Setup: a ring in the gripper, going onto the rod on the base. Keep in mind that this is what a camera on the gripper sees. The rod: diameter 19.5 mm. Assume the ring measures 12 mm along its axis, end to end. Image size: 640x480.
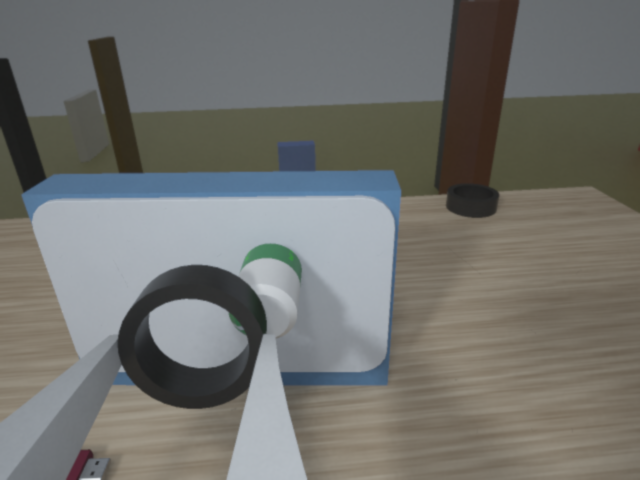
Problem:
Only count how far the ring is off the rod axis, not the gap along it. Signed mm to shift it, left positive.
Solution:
-15.2 mm

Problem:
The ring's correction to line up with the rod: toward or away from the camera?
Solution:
Toward

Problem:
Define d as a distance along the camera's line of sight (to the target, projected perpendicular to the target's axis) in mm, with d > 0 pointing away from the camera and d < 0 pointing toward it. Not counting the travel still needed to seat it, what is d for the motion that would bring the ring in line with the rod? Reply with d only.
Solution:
-5.4

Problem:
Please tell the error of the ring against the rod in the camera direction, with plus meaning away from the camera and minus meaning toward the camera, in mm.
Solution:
+5.4 mm

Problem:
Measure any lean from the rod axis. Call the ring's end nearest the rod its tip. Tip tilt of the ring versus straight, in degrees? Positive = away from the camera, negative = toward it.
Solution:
+9.8°

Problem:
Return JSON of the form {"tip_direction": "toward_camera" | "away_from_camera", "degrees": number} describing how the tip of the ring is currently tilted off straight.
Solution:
{"tip_direction": "away_from_camera", "degrees": 9.8}

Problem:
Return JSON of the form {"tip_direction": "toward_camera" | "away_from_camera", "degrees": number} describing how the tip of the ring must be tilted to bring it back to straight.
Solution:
{"tip_direction": "toward_camera", "degrees": 9.8}

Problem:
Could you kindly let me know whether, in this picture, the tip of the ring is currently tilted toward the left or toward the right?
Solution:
The tip is tilted toward the left.

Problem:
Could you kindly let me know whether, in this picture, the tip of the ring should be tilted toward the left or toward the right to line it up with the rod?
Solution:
The tip should be tilted toward the right.

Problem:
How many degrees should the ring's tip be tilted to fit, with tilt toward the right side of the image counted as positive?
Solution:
2.1°
